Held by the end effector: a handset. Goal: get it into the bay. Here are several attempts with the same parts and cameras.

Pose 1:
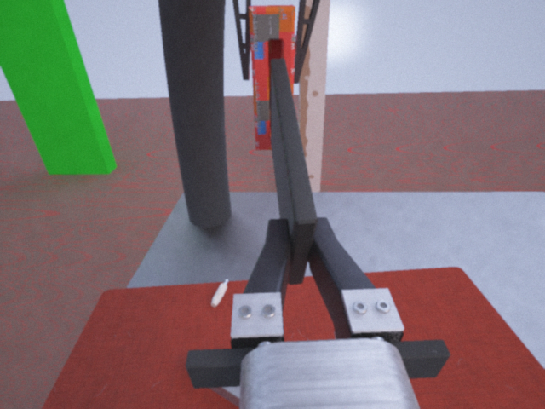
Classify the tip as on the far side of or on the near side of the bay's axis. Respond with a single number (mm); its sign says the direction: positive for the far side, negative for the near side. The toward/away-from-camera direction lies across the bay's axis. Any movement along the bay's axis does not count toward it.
4

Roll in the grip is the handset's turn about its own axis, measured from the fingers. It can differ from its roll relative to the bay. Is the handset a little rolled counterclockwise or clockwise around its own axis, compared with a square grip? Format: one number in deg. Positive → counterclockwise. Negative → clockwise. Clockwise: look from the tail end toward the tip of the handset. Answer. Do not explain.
-1

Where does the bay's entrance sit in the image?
[276, 93]

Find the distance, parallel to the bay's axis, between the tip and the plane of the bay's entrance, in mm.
Unclear at this size: about 5 to 30 mm. A closer look would settle it.

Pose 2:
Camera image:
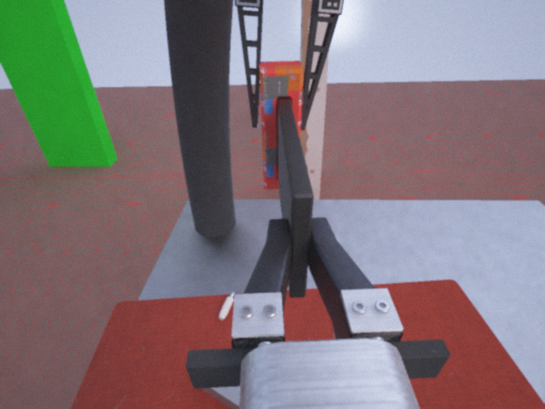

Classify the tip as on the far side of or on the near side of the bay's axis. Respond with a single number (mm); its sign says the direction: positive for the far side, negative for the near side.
0

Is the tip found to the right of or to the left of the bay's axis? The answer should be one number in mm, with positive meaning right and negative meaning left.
0

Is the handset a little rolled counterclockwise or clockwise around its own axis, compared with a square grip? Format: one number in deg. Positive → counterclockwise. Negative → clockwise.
0

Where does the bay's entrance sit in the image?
[283, 142]

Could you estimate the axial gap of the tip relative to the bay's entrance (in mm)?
1
